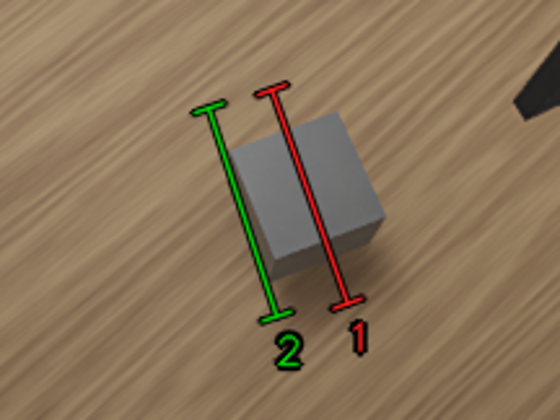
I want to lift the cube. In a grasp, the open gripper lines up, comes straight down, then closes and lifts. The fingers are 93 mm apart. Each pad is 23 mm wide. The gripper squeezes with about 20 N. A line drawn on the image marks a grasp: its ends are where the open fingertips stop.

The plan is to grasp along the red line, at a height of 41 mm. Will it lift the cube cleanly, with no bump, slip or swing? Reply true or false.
true
